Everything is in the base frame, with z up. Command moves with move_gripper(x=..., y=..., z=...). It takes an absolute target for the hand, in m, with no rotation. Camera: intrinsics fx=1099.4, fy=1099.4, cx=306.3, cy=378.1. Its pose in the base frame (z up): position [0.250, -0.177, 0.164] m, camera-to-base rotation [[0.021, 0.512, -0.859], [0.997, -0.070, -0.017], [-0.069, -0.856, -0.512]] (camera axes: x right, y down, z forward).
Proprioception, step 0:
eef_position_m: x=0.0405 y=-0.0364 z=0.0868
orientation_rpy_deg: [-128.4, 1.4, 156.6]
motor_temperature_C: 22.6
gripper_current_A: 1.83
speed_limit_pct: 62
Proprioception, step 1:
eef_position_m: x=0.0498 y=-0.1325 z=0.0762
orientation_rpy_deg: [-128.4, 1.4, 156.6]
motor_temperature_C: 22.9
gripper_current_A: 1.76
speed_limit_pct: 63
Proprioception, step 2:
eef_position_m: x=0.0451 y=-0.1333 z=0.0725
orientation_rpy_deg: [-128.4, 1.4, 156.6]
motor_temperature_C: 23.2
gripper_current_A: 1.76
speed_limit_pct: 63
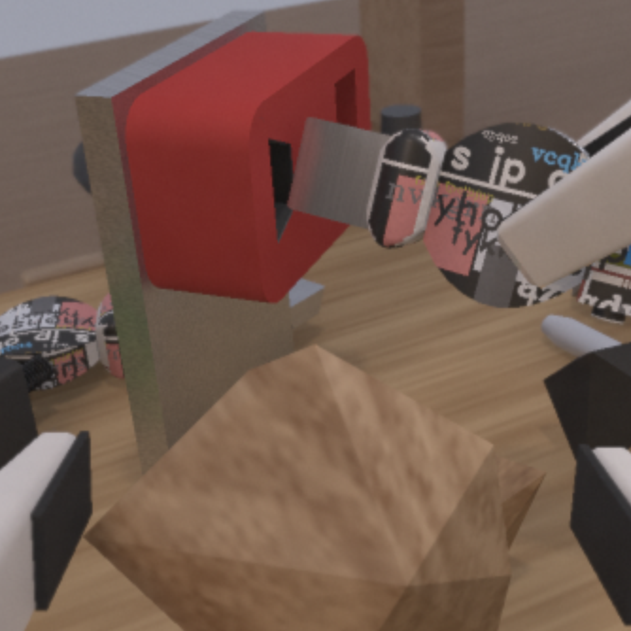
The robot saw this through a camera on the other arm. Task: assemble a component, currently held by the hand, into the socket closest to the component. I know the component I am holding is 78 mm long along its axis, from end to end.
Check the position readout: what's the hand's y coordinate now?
-0.1333
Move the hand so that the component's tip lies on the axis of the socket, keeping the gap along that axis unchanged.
move_gripper(x=0.0480, y=-0.1346, z=0.0687)
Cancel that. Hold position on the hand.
move_gripper(x=0.0451, y=-0.1333, z=0.0725)
